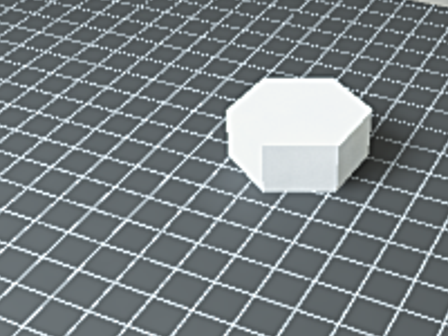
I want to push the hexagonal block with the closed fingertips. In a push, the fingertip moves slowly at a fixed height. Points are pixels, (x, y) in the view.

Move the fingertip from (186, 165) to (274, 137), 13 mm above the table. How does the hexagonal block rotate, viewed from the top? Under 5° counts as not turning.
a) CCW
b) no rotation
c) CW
b

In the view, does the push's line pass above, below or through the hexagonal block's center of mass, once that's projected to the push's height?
Through it

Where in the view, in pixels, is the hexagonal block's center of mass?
(298, 132)

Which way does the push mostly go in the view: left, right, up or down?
right
